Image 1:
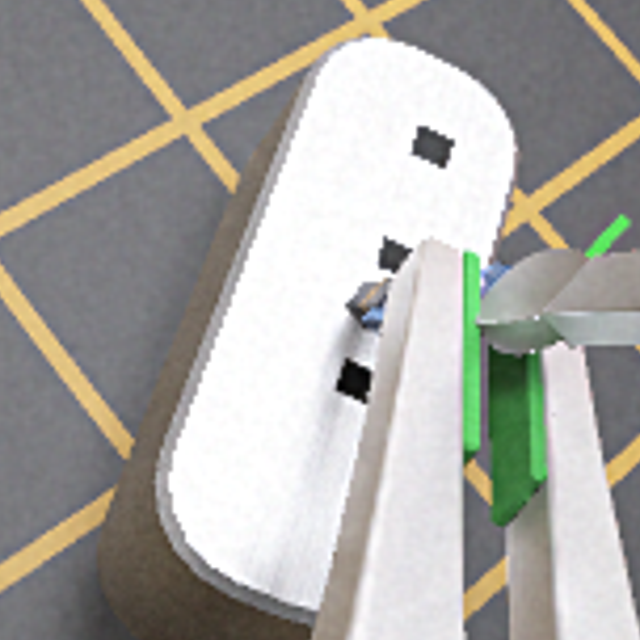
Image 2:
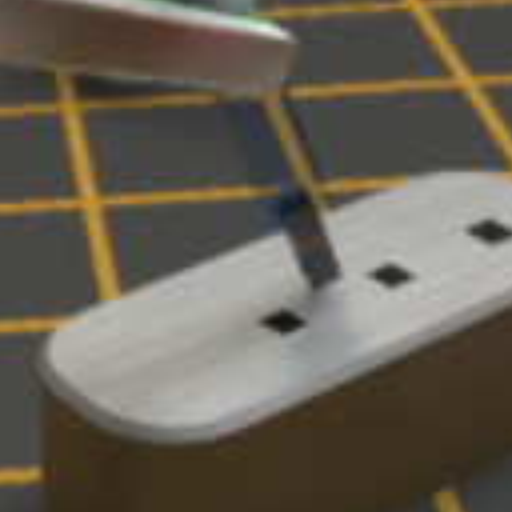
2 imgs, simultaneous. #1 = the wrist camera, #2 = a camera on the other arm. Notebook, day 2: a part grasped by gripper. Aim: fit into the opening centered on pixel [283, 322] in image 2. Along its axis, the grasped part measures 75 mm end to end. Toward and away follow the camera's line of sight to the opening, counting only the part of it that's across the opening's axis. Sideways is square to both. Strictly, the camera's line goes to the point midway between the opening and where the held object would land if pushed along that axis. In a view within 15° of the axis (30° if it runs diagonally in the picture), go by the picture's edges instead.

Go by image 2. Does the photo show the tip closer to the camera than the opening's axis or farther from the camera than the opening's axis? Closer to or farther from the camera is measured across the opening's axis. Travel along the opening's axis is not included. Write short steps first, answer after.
Image 2: tip at [321, 274], opening at [283, 322]
Image 1: tip at [365, 305], opening at [358, 382]
Let g be the gap along the axis, d the offset away from image 2's camera, and s the offset to the right in image 2
s ≈ 3.8 mm
In image 2 it looks 5.6 mm out along the axis: 0.84 g + 0.54 d - 0.01 s = 5.6
In image 1 it looks -5.0 mm across the axis (right is positive): -0.93 d + 0.36 s = -5.0
Solving: g = 2.3 mm, d = 6.8 mm
Answer: farther
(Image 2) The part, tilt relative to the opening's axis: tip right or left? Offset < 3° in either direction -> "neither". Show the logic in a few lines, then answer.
Tip at [321, 274]
20 mm back along its center line: [275, 156]
If it were straight, that would be at [334, 111]
The difference has a component of 55.0 px left
At about 9.74 px/mm, that's 55.0 / 9.74 = 5.6 mm
Its top leans asin(5.6 / 20) = 16° that way, so its tip points right
Answer: right
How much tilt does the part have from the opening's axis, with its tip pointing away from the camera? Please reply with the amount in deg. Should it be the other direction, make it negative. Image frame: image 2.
21
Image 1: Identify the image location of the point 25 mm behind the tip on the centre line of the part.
[440, 303]
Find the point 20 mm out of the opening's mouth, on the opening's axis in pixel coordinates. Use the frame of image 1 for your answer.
[438, 299]
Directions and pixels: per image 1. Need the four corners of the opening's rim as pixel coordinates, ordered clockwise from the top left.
[345, 358], [380, 374], [370, 405], [335, 390]
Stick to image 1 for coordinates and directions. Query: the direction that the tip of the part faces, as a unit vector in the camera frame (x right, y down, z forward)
[-0.35, 0.21, 0.91]
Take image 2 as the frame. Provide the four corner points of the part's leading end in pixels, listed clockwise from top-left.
[300, 271], [330, 256], [343, 277], [313, 293]
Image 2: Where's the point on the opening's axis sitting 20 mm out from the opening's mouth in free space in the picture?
[293, 159]
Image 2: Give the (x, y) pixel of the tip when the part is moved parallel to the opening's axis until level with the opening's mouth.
[320, 291]
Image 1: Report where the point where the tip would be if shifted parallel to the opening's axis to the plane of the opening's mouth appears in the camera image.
[357, 314]
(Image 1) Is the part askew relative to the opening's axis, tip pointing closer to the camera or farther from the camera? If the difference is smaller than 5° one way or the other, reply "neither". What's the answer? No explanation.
farther
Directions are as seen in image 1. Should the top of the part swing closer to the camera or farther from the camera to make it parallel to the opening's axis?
farther
